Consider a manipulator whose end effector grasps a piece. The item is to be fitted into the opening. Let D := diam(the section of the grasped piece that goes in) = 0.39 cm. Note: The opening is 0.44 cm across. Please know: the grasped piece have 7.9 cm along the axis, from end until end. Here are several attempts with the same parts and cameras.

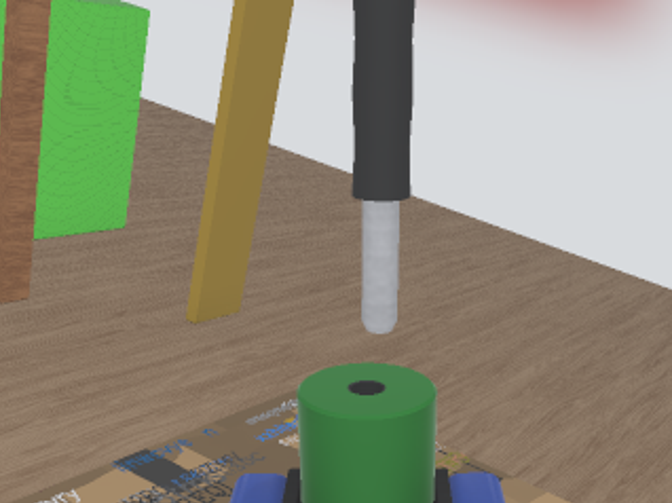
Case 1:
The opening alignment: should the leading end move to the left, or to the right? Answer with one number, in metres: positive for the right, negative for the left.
-0.0015
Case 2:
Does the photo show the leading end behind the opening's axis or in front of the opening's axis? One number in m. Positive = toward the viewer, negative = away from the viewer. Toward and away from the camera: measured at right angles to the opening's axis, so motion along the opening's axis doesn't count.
0.0106
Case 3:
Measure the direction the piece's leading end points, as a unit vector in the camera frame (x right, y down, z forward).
[-0.02, 0.89, 0.46]
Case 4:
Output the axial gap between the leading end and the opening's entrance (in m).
0.0113 m

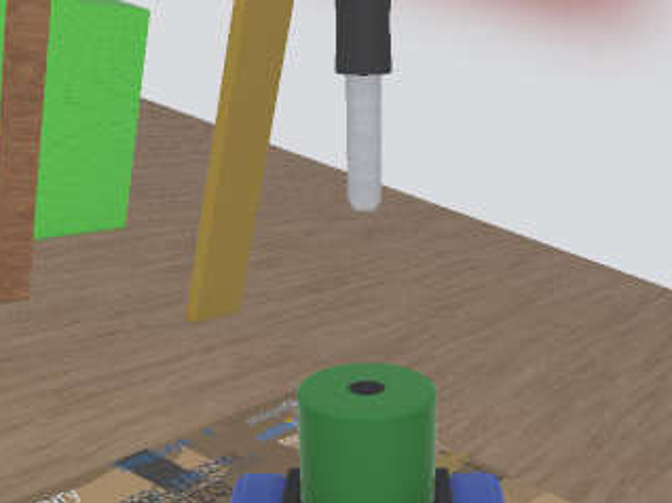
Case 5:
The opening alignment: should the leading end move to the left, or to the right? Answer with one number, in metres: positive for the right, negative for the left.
0.0000
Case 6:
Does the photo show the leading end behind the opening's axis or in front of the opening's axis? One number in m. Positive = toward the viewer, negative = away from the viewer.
0.0000
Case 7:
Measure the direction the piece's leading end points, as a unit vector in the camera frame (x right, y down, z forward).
[0.00, 0.87, 0.49]
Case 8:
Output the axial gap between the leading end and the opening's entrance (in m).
0.0221 m

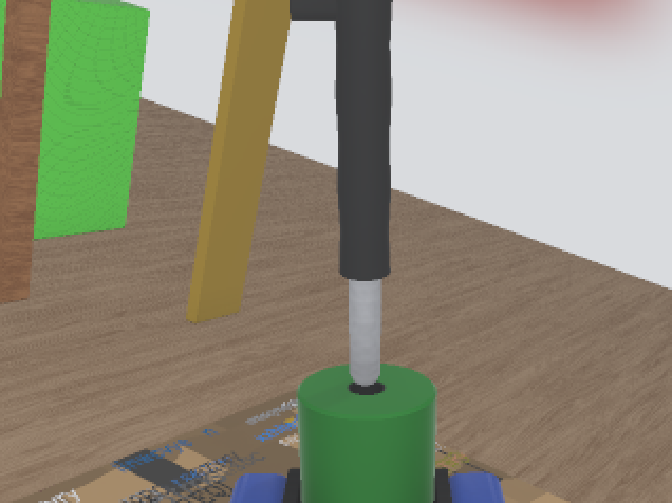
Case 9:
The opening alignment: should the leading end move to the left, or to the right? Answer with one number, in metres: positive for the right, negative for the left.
0.0002
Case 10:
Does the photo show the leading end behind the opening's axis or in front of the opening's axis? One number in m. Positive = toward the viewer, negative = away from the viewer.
-0.0017
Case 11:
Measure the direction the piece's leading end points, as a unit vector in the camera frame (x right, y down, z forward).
[-0.01, 0.83, 0.56]
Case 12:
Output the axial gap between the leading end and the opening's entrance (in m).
0.0003 m

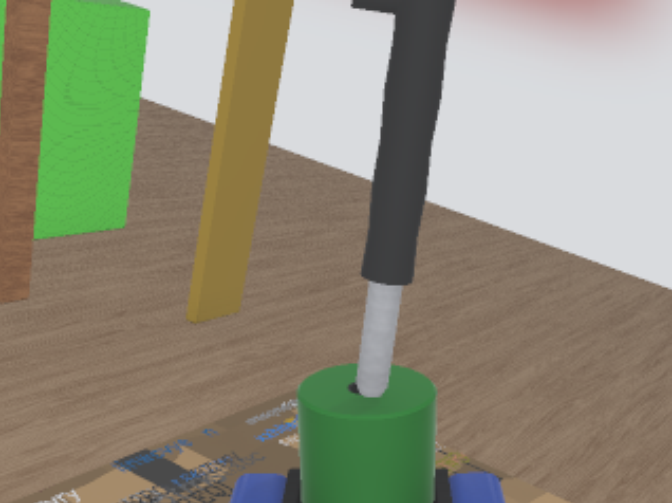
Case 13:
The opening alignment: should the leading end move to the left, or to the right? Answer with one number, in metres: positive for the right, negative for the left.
-0.0005
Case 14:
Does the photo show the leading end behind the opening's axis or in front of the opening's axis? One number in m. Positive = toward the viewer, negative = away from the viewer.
0.0036
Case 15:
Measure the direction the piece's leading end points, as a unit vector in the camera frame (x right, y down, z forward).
[-0.14, 0.87, 0.47]
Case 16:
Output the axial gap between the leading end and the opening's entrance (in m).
0.0008 m
